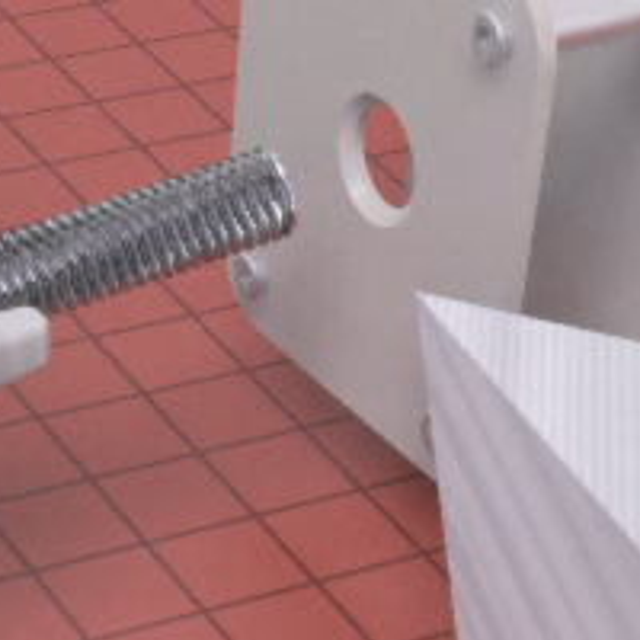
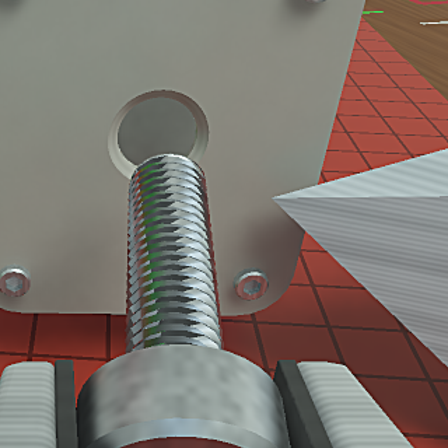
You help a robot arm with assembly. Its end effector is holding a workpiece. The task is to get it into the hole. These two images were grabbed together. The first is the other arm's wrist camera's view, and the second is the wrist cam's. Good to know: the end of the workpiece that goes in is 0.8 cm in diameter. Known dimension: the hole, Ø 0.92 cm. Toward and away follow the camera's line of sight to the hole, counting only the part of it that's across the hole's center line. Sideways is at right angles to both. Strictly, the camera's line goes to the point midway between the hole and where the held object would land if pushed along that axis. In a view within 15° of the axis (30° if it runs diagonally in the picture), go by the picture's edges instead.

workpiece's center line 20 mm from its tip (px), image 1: [65, 263]
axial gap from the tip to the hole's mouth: 10 mm
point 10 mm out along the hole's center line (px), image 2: [170, 178]
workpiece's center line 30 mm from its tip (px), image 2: [177, 415]

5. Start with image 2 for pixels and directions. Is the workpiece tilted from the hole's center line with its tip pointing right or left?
right

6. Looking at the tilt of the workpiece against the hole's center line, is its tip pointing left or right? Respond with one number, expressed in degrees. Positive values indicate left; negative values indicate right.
-8.1
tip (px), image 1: [277, 191]
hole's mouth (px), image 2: [158, 139]
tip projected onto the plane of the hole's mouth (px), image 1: [373, 166]
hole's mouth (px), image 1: [375, 161]

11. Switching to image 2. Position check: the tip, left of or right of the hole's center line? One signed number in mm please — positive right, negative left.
-1

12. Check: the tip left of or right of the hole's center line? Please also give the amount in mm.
left, 1 mm
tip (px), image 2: [166, 184]

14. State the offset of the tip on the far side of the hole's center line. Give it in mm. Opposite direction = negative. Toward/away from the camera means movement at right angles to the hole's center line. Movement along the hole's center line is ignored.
1

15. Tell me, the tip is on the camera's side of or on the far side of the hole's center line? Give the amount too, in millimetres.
far side, 1 mm
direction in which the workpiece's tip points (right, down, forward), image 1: [0.89, -0.37, 0.28]
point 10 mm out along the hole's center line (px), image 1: [279, 185]
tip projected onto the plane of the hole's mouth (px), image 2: [154, 144]

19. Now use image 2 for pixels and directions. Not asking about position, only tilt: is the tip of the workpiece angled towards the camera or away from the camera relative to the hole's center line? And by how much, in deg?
towards, 5.9 deg

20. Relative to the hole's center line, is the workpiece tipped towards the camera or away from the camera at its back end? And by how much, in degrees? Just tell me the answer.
away, 5.9 deg

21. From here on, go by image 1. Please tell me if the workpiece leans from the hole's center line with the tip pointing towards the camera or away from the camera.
towards

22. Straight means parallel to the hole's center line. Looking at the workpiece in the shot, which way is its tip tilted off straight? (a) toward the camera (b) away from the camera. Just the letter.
a
